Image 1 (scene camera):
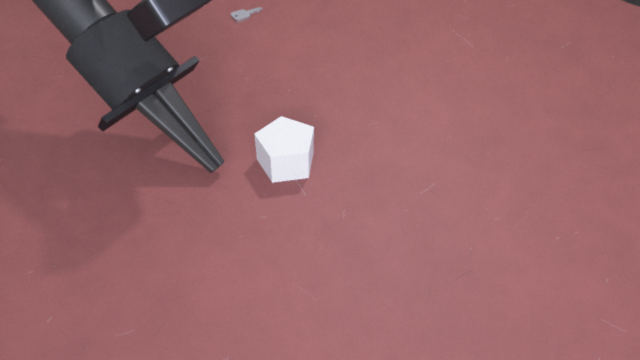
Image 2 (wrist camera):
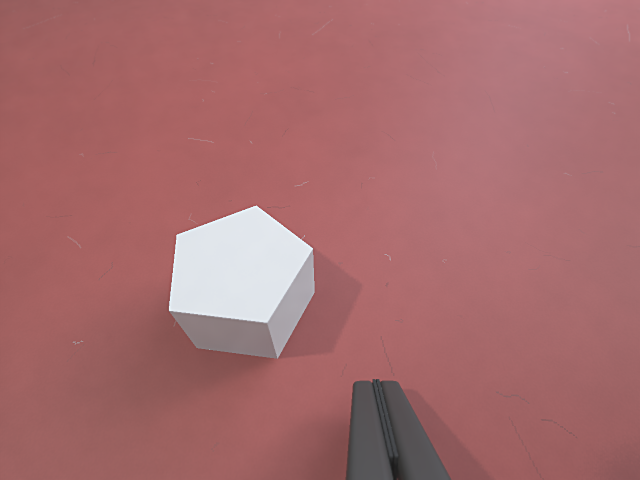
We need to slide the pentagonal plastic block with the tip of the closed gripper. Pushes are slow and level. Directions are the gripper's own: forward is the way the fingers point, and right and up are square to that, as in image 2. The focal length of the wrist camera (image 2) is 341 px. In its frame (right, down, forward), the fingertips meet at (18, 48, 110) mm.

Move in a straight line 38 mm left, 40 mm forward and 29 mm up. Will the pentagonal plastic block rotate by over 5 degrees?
Yes.
